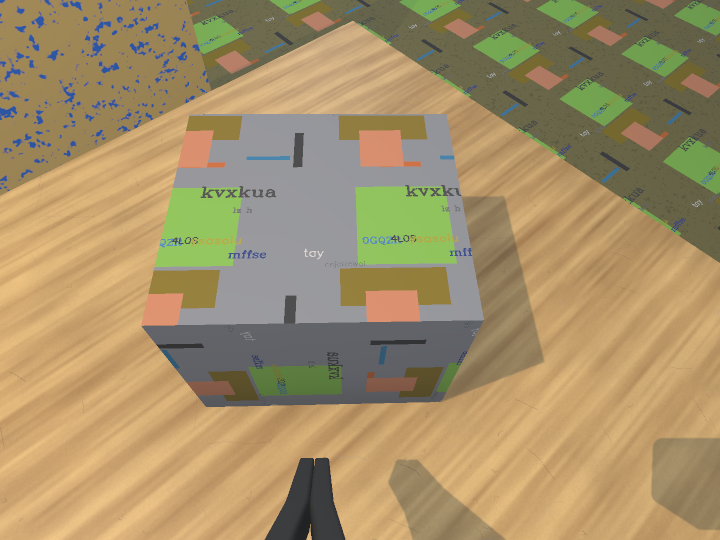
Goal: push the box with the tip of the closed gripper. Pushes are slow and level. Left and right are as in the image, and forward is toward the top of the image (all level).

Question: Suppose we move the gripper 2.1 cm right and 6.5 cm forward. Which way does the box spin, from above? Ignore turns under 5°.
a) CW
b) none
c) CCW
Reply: c

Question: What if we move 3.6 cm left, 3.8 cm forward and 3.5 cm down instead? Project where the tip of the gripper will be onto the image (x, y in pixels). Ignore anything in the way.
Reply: (234, 390)
